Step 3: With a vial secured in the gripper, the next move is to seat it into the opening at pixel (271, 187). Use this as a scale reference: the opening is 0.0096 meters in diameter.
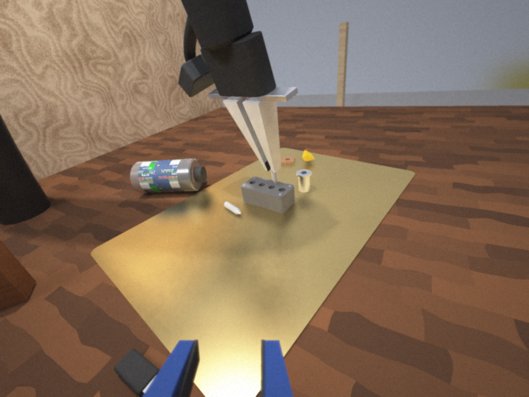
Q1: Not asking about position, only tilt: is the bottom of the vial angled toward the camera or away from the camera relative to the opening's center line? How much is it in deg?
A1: Hard to tell from this view: probably between 6° toward and 36° away. A closer look or another angle would help.
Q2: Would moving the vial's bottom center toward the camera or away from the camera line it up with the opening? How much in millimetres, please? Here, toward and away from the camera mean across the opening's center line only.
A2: Can't tell exactly from this view: probably between 13.0 mm toward and 0.0 mm. A closer look or another angle would help.
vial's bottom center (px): (275, 183)
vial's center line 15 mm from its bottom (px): (274, 173)
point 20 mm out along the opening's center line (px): (270, 174)
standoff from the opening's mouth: 2.3 mm
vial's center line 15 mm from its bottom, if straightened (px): (274, 173)
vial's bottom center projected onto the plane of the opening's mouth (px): (275, 184)
